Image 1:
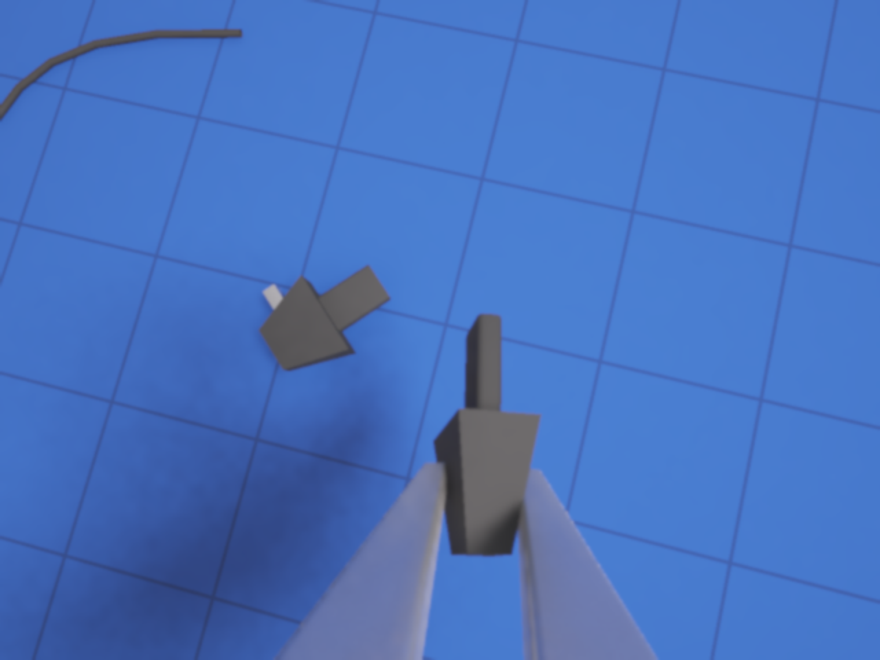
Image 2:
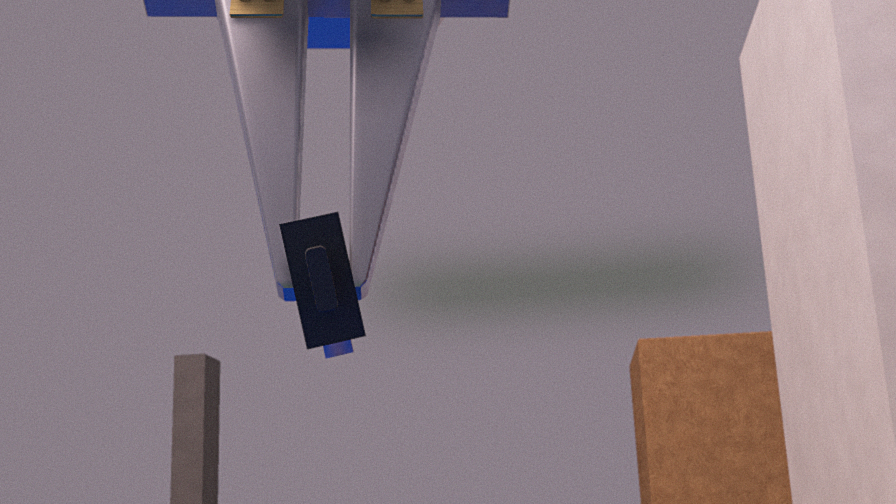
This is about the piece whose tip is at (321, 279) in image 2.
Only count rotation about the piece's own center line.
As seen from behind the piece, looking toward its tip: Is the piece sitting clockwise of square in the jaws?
yes

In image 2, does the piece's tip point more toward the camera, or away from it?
toward

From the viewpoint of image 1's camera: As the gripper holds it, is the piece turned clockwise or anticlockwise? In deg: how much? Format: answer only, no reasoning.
clockwise, 11.8°

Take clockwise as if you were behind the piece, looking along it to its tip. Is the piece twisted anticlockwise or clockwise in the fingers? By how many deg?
clockwise, 11.8°
